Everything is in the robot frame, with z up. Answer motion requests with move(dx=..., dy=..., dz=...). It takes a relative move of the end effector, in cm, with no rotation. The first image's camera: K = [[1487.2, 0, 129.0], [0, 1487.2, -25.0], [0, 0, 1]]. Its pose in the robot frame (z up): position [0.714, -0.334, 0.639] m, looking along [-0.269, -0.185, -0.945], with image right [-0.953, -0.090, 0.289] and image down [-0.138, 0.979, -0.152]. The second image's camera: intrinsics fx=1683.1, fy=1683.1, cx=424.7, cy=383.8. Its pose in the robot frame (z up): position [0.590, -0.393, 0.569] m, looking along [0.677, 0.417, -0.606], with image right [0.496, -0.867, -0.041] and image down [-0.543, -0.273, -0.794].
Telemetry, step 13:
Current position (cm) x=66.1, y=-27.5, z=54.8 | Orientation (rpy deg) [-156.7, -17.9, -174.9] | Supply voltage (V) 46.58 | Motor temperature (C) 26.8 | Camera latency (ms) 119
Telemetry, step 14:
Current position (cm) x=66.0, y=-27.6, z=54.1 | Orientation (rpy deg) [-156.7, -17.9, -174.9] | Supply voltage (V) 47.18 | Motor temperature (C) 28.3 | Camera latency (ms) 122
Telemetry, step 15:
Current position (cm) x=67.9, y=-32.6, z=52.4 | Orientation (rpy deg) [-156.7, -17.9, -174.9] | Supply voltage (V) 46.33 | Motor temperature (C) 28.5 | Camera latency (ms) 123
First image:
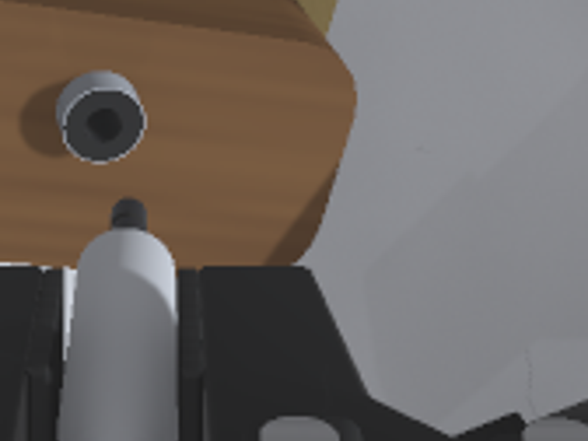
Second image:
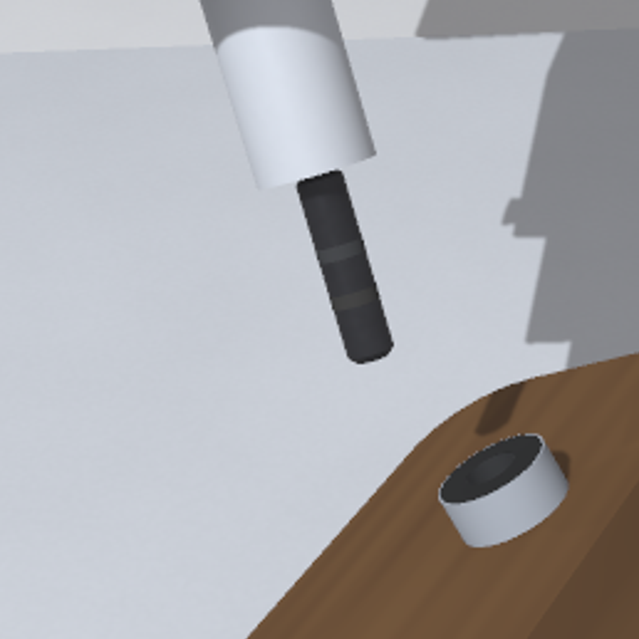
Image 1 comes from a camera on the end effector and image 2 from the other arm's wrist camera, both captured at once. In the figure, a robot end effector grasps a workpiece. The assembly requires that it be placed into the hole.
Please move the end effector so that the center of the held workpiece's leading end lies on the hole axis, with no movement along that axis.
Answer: move(dx=0.1, dy=-0.3, dz=0.2)

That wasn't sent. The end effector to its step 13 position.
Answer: move(dx=-1.8, dy=5.1, dz=2.4)
